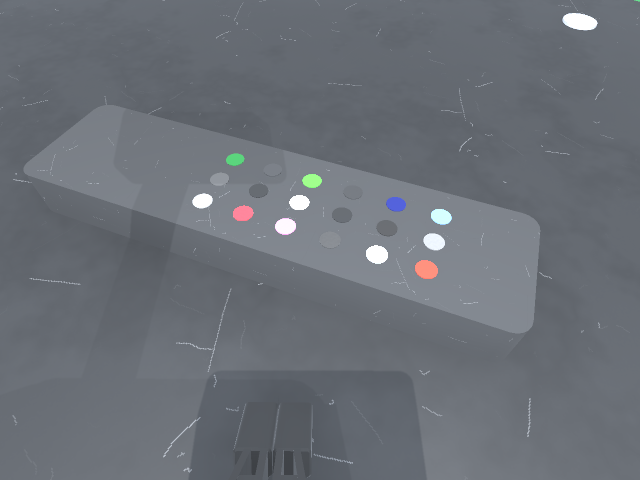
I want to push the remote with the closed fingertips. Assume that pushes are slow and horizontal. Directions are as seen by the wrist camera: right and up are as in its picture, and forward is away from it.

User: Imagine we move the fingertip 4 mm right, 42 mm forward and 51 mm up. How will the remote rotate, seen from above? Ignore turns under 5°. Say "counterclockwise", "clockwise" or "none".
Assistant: counterclockwise

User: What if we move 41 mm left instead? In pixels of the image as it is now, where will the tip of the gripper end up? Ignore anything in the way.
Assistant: [132, 414]

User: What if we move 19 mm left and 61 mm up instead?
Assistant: [212, 199]

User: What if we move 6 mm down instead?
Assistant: [279, 434]
